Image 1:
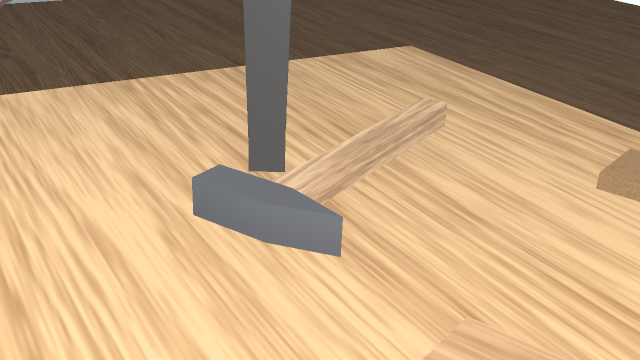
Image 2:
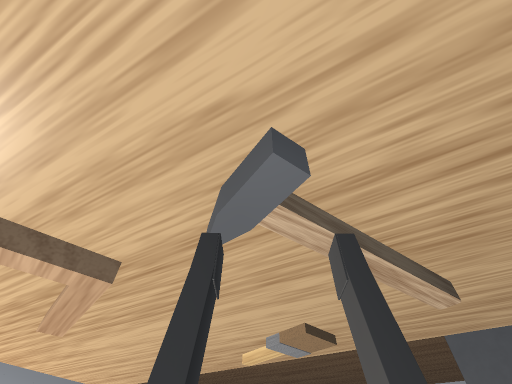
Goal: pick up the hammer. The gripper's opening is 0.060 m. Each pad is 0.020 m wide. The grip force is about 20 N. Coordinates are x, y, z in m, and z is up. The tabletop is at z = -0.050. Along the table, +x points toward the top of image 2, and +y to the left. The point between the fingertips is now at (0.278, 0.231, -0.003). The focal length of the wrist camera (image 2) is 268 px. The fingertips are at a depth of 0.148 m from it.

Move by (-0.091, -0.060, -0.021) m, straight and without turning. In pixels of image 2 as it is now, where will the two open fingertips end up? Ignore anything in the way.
(305, 289) and (376, 289)

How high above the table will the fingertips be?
0.026 m

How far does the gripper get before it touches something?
All the way
